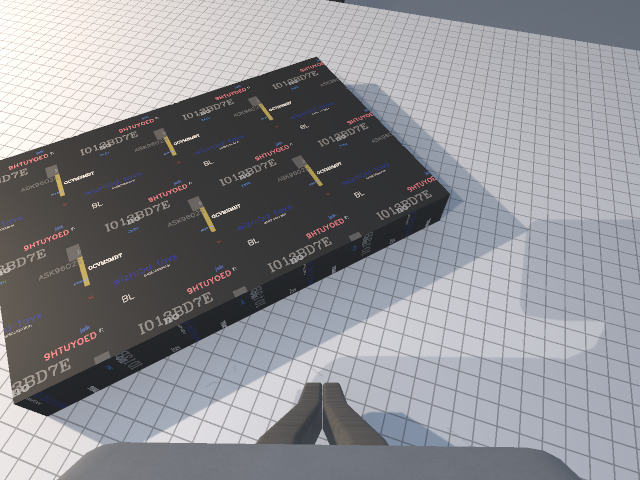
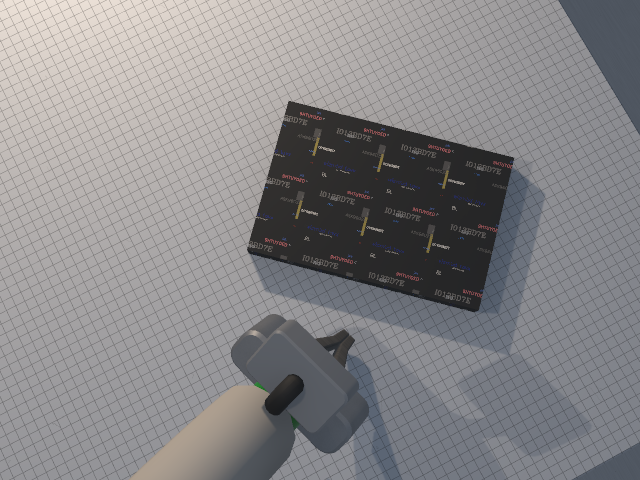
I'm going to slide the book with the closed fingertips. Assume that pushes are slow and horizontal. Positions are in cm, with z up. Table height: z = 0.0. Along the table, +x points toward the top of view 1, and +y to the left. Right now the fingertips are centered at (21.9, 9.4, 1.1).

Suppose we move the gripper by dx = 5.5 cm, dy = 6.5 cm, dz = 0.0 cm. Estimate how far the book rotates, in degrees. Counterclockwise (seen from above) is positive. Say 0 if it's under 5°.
-14
